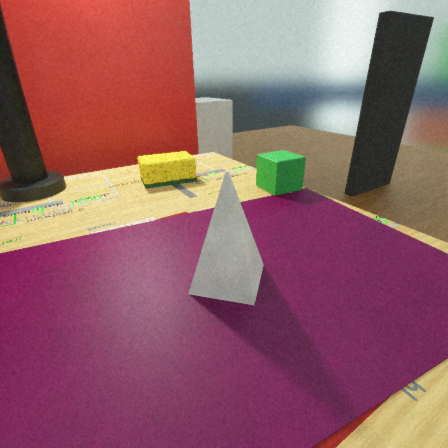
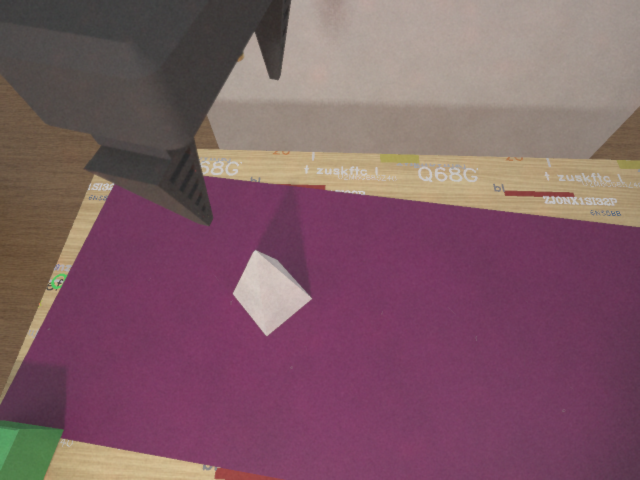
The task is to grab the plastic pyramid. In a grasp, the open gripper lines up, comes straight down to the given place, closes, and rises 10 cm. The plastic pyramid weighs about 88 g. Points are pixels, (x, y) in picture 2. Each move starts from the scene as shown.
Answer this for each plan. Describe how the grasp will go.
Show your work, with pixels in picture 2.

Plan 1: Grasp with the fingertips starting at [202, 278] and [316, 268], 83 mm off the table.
Way in: clear.
Between the pads: nothing. They close 3 mm to the side of it.
Answer: The fingers miss it, and close on air.

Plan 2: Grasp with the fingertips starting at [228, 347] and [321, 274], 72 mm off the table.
Way in: clear.
Between the pads: nothing. They close 27 mm to the side of it.
Answer: The fingers miss it, and close on air.
